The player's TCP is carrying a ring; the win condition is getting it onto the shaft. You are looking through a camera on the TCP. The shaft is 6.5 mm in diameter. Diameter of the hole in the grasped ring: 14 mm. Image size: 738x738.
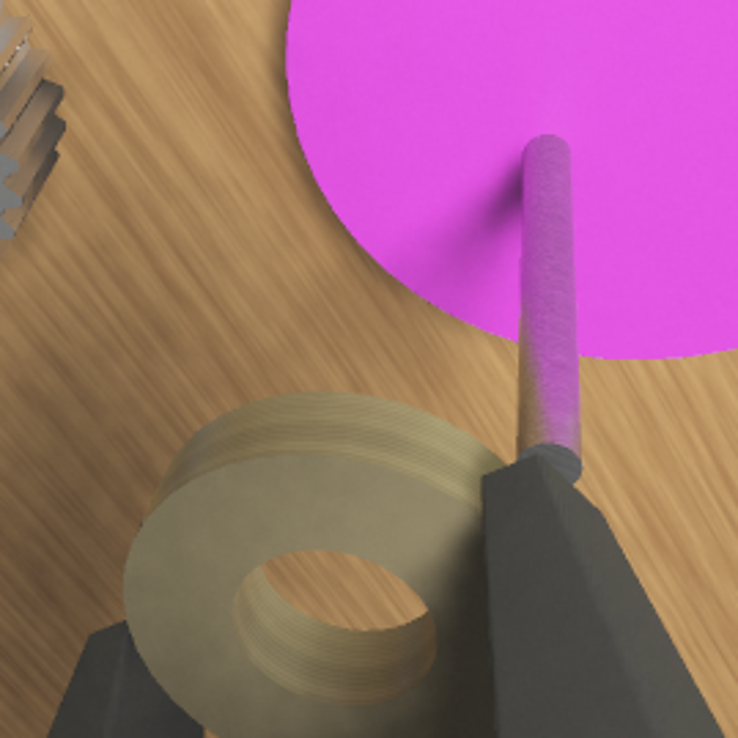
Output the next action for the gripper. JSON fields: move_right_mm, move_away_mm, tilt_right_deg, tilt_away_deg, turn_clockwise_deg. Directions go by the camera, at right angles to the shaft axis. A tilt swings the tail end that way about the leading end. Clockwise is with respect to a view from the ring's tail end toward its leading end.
{"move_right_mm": 15.8, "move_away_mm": 20.9, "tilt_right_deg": 3, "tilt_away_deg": 5, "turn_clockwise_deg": 0}
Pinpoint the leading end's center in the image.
[350, 557]
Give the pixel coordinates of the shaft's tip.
[548, 467]
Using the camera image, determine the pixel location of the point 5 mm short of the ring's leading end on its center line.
[338, 608]
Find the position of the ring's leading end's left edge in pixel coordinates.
[153, 530]
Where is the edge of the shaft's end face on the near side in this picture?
[551, 443]
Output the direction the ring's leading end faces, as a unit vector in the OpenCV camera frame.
[0.19, -0.45, 0.87]
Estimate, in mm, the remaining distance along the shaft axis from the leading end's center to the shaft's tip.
32.4 mm
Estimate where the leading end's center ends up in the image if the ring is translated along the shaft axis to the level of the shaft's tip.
[392, 286]
